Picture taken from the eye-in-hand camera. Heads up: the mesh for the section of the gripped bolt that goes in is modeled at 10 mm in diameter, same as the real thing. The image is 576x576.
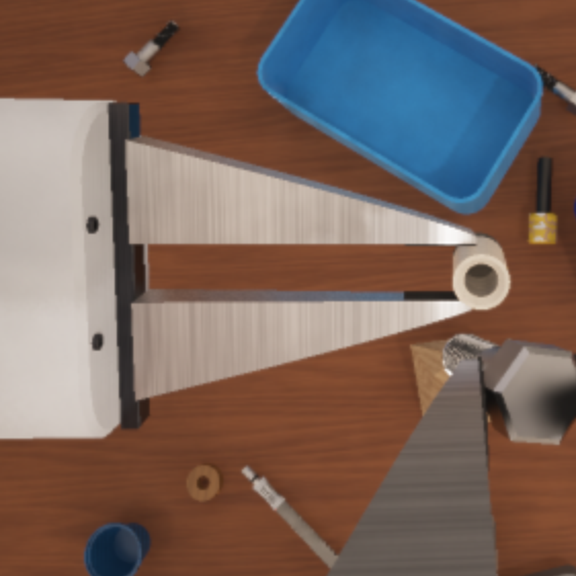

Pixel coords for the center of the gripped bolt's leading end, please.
[462, 355]

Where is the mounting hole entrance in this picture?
[481, 282]

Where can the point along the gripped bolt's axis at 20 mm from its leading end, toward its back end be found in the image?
[496, 372]

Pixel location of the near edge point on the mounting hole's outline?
[480, 265]

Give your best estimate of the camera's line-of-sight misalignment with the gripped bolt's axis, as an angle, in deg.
21

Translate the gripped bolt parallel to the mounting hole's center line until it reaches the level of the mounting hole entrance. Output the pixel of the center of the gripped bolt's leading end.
[459, 277]

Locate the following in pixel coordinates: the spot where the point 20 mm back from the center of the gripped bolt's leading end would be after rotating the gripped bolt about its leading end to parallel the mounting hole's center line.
[464, 394]

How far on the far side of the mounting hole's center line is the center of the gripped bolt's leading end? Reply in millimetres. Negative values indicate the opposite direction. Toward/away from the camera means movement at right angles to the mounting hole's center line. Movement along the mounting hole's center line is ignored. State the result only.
-2.0

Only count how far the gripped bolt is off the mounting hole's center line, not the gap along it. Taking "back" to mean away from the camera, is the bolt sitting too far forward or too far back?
too far forward

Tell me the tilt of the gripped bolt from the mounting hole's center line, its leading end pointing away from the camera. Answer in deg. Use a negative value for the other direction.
10

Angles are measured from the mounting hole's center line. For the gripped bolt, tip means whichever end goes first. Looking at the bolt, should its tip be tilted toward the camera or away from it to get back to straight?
toward

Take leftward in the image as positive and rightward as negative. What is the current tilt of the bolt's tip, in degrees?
19°

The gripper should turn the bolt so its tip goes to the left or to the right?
So the tip goes to the right.
